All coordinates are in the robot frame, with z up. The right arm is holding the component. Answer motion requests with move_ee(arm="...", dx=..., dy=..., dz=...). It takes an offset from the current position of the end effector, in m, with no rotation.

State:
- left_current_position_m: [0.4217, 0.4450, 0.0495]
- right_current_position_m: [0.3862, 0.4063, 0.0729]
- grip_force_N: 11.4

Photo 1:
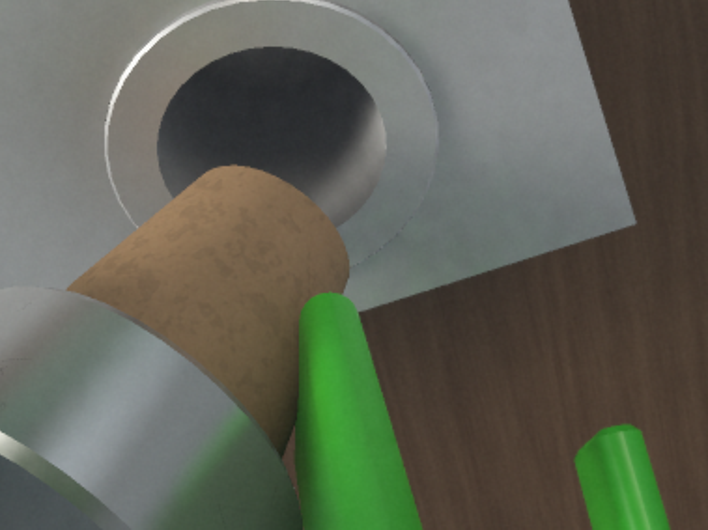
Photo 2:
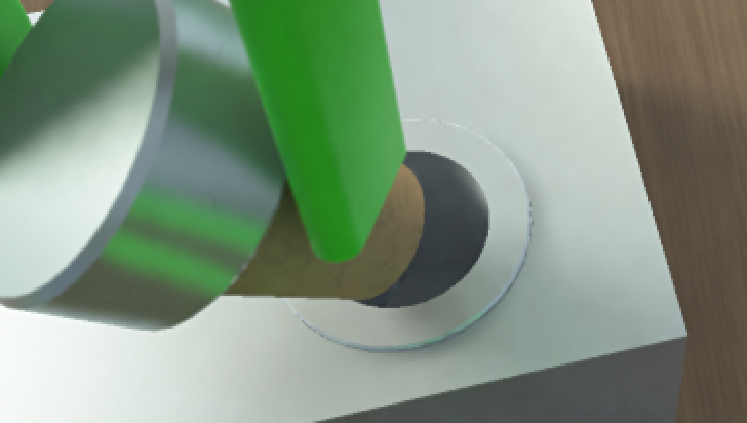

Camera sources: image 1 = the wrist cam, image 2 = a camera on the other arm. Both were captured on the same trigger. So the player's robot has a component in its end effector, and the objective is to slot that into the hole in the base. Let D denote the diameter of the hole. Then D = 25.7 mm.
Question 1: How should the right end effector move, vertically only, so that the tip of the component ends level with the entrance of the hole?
move_ee(arm="right", dx=0.0000, dy=0.0000, dz=-0.0089)

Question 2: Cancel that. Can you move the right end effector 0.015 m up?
move_ee(arm="right", dx=0.0000, dy=0.0000, dz=0.0150)

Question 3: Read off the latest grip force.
11.4 N
